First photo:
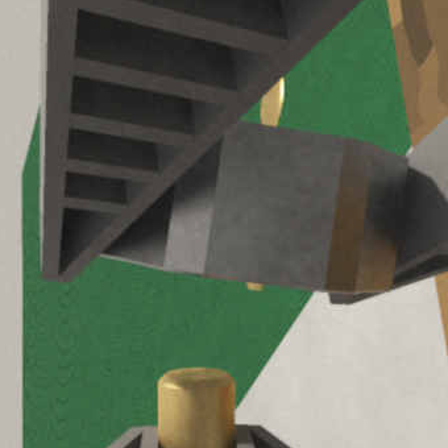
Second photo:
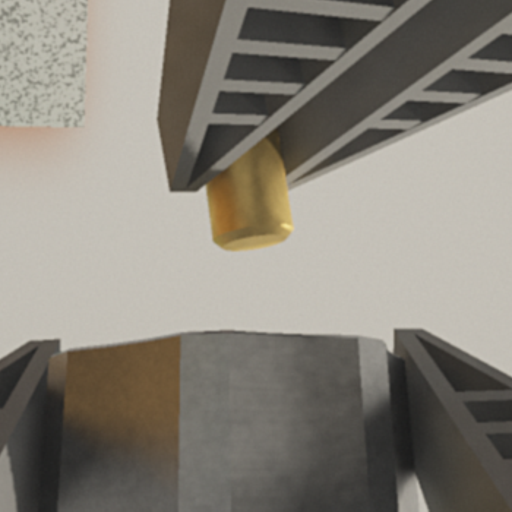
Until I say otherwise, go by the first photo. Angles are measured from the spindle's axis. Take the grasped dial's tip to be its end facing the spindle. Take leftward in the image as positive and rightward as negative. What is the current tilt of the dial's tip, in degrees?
8°

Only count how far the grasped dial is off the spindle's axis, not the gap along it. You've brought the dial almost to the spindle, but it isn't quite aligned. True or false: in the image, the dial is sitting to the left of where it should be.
False

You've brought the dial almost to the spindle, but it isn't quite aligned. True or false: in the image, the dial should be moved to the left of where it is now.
True

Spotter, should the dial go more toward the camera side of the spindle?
Yes

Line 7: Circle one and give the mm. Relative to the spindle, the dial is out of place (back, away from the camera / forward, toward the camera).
Back, away from the camera, 1.5 mm
